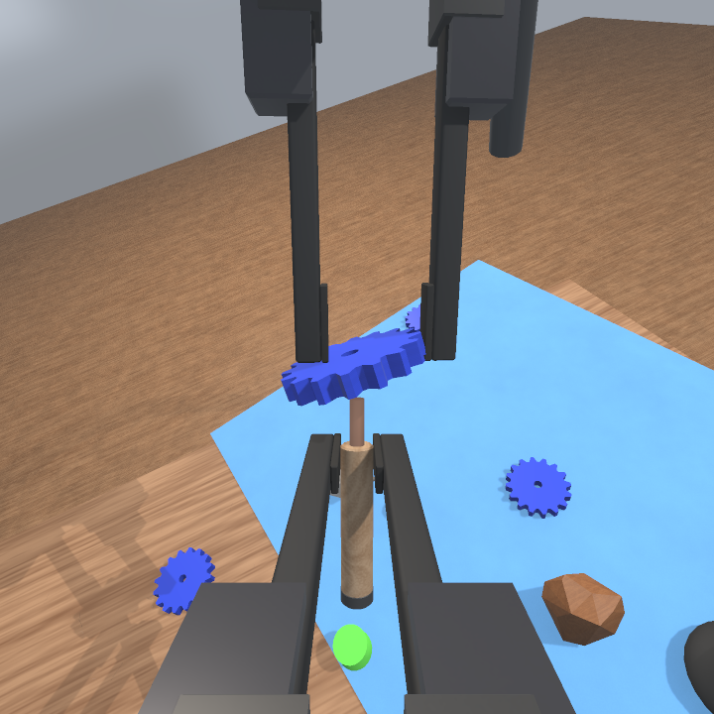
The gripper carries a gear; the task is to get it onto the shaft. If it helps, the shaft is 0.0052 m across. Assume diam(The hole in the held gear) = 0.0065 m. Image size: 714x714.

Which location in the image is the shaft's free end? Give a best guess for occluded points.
(357, 398)

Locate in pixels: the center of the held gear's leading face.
(356, 373)

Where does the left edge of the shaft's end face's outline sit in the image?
(349, 398)

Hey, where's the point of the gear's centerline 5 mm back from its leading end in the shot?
(352, 360)

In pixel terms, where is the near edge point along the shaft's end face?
(357, 400)

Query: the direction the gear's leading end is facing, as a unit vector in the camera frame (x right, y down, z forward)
[0.30, 0.92, 0.23]

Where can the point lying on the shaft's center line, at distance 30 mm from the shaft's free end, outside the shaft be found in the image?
(357, 311)

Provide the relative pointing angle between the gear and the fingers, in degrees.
17.6°

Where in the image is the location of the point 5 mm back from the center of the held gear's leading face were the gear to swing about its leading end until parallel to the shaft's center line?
(356, 359)

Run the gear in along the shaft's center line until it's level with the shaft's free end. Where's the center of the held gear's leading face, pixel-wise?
(356, 397)

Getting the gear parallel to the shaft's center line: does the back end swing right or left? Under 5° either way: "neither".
Right

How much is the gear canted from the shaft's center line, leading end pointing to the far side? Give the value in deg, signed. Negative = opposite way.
8.3

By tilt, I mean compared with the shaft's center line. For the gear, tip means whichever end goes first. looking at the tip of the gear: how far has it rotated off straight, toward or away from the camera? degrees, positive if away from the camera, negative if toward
+8.3°

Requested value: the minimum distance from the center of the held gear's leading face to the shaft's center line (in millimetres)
2.2 mm
